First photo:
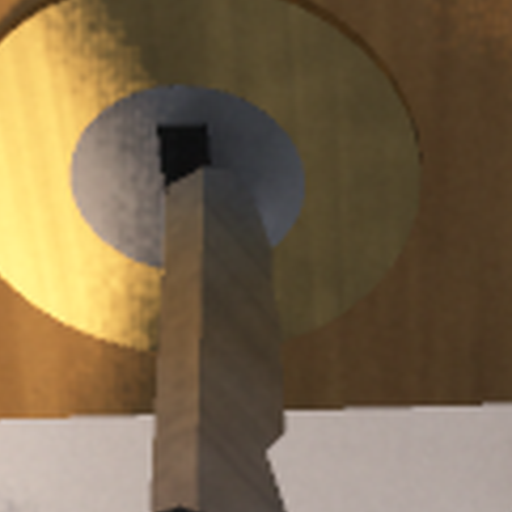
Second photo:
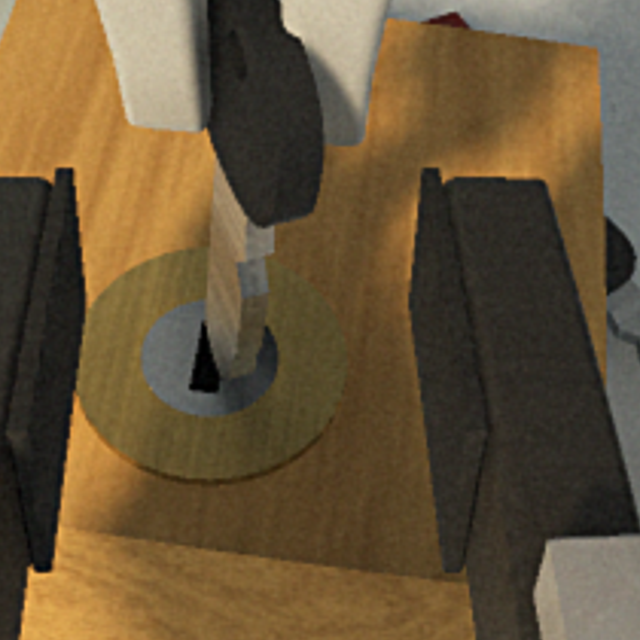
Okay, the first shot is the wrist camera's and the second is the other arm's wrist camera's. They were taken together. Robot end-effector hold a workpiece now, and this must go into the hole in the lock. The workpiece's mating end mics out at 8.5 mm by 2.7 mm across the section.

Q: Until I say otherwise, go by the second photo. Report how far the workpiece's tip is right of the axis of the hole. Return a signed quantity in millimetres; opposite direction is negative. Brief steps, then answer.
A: Tip at [229, 364], hole at [209, 356]
Gap along the axis ≈ 0.2 mm
Pushed straight in, it lands at [229, 366]
Its miss has a component of 19.9 px right
Scale that way ≈ 9.58 px/mm
Offset = 19.9 / 9.58 = 2.1 mm
Final answer: 2.1

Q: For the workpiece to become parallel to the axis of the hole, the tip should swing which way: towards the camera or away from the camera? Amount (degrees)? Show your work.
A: If it were straight, the workpiece would be seen about 32° from end-on
It's seen about 32° from end-on
Its tail end leans 32 - 32 = 0°
Final answer: 0°

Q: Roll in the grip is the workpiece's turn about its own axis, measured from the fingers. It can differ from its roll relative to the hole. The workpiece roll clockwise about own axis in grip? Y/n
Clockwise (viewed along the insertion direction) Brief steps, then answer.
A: Across its tip, its midline runs from [217, 368] to [241, 361]
Square in the fingers, that would run from [217, 362] to [242, 366]
So it's rolled about 29° counterclockwise
Final answer: No

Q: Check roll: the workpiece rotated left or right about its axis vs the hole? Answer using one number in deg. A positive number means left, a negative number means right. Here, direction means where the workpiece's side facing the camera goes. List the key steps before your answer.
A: Across its tip, its midline runs from [217, 368] to [241, 361]
Matched to the hole, that would run from [217, 362] to [242, 366]
So it's rolled about 29° right
Final answer: -29

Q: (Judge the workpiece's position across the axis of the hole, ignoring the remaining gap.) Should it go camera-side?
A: No.

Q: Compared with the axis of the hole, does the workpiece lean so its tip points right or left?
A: Left

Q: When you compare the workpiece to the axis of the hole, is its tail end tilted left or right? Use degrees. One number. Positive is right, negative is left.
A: 2

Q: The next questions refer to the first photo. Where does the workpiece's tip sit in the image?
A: [224, 194]

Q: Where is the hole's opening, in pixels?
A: [188, 182]

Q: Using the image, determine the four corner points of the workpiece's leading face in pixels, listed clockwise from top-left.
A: [195, 189], [231, 170], [254, 198], [218, 217]

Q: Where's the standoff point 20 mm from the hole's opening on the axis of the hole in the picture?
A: [164, 409]

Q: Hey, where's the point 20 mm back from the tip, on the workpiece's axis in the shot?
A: [222, 420]

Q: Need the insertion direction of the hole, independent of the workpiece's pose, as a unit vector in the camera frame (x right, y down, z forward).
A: [-0.04, -0.64, 0.77]

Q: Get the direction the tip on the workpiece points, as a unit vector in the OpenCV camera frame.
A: [-0.08, -0.64, 0.77]

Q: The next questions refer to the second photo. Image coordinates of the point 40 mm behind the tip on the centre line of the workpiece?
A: [255, 98]

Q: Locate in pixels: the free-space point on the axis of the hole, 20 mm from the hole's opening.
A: [209, 239]

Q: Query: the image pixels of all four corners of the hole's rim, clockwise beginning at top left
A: [202, 320], [230, 324], [217, 394], [188, 390]

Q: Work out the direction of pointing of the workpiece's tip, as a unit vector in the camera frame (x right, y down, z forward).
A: [-0.06, 0.57, 0.82]

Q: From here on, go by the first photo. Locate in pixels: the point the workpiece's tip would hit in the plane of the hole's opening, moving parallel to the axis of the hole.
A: [225, 192]
